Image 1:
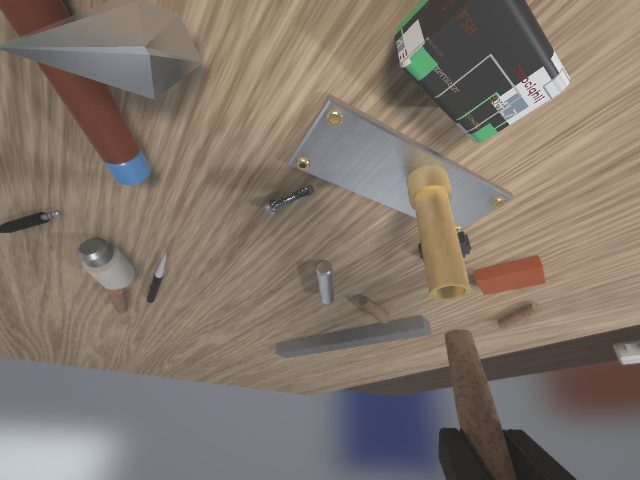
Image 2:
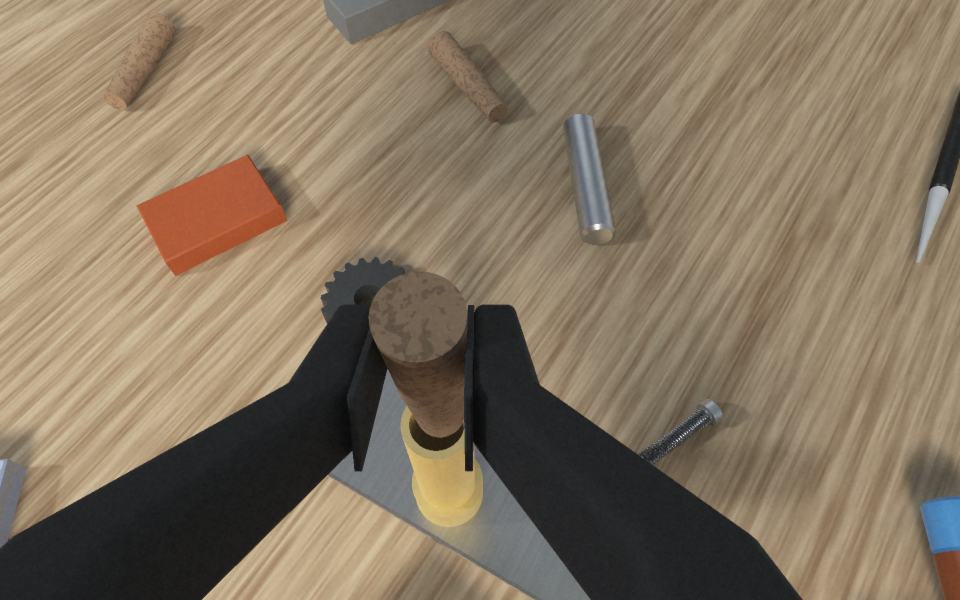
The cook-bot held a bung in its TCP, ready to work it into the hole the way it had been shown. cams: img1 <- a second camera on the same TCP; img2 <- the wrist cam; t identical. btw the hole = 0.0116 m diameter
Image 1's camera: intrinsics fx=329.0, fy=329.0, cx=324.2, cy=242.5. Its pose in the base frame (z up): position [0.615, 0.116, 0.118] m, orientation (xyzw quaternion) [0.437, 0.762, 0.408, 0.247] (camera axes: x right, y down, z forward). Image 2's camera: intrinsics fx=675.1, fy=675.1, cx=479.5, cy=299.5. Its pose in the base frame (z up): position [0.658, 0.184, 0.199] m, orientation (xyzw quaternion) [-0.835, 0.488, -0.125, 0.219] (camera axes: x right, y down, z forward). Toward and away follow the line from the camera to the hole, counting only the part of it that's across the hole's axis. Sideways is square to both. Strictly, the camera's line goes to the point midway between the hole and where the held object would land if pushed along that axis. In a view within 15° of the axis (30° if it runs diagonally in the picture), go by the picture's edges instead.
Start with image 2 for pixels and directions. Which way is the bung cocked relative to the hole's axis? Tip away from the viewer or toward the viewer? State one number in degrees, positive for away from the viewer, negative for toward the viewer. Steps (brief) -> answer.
Tip at (440, 413)
30 mm back along its center line: (427, 358)
If it were straight, that would be at (428, 341)
The difference has a component of 16.5 px toward the viewer
At about 6.35 px/mm, that's 16.5 / 6.35 = 2.6 mm
Its back end leans asin(2.6 / 30) = 5° that way, so its tip points away from the viewer
So: +5
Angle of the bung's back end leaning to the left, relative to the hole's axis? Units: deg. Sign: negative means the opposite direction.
+1
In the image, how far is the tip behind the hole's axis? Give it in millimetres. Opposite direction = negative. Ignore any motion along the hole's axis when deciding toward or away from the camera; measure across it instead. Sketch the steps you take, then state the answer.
Image 2: tip at (440, 413), hole at (436, 423)
Image 1: tip at (457, 334), hole at (449, 292)
Let g be the gap along the axis, d the offset away from image 2's camera, and s the offset to the right in image 2
s ≈ 1.0 mm
In image 2 it looks 1.7 mm out along the axis: 0.33 g + 0.94 d - 0.01 s = 1.7
In image 1 it looks 14.6 mm out along the axis: 0.92 g + 0.39 d - 0.08 s = 14.6
Solving: g = 17.8 mm, d = -4.4 mm
So: -4.4
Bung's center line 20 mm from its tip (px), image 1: (472, 396)
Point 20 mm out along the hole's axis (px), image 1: (460, 344)
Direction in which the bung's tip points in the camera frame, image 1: [0.02, -0.79, 0.62]
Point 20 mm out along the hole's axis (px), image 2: (430, 387)
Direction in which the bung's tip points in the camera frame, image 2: [0.01, 0.41, 0.91]
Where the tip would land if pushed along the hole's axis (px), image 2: (445, 443)
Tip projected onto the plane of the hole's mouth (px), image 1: (448, 287)
